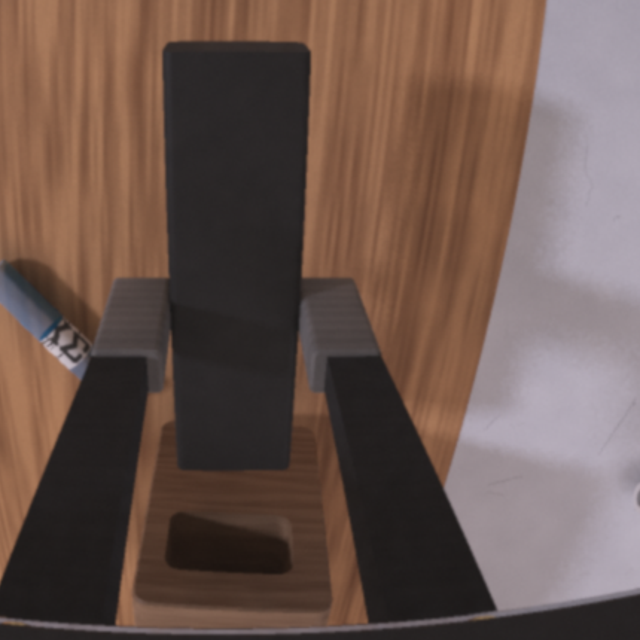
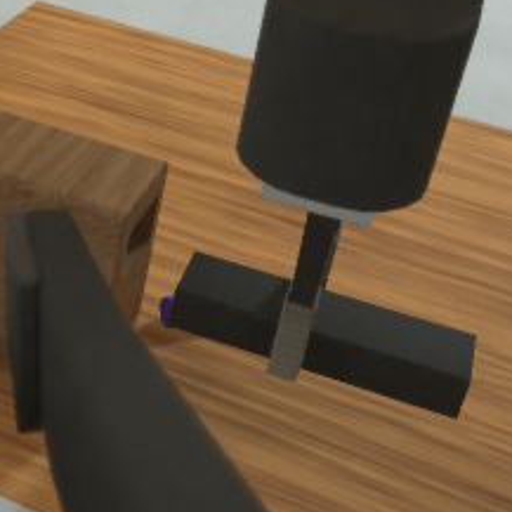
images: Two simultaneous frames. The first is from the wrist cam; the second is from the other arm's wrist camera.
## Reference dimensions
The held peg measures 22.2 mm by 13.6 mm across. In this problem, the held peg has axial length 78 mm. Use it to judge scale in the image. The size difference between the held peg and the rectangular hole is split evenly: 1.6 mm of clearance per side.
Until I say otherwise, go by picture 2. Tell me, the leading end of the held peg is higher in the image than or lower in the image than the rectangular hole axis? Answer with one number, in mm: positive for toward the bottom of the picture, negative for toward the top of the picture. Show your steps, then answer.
Tip at [182, 287], rectangular hole at [140, 236]
Gap along the axis ≈ 14.7 mm
Pushed straight in, it lands at [134, 271]
Its miss has a component of 34.6 px toward the bottom of the picture
Scale that way ≈ 3.46 px/mm
Offset = 34.6 / 3.46 = 10.0 mm
So: +10.0

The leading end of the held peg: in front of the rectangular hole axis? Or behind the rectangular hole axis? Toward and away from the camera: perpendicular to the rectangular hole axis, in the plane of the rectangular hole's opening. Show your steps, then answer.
Picture 2: tip at [182, 287], rectangular hole at [140, 236]
Picture 1: tip at [233, 448], rectangular hole at [229, 541]
Let g be the gap along the axis, d the offset away from picture 2's camera, and s the offset downward in picture 2
s ≈ 10.0 mm
In picture 2 it looks 15.8 mm out along the axis: 0.98 g + 0.2 d = 15.8
In picture 1 it looks -0.5 mm across the axis (right is positive): -0.83 d + 0.56 s = -0.5
Solving: g = 14.6 mm, d = 7.3 mm
So: behind

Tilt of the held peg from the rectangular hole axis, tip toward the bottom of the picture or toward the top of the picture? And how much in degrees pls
down, 2 deg

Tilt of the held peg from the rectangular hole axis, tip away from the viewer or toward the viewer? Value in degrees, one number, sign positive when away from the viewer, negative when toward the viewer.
-1

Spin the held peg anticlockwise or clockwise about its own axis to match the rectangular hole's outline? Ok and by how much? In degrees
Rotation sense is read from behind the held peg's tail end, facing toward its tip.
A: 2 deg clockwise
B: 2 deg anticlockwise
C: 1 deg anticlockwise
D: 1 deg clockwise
A

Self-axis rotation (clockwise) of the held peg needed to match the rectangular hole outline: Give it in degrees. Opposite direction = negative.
+2
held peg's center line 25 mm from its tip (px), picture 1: [234, 343]
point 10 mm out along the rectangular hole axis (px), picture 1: [232, 506]
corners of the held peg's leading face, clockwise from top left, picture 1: [180, 427], [285, 427], [290, 470], [176, 470]
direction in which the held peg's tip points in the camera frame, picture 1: [0.00, 0.90, 0.44]
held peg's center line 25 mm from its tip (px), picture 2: [267, 314]
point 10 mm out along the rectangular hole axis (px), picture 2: [173, 247]
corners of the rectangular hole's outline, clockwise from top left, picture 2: [159, 192], [150, 240], [120, 282], [129, 233]
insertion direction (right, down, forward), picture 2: [-0.90, -0.29, 0.34]
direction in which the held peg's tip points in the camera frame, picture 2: [-0.91, -0.27, 0.32]
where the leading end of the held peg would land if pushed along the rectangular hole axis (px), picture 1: [230, 500]
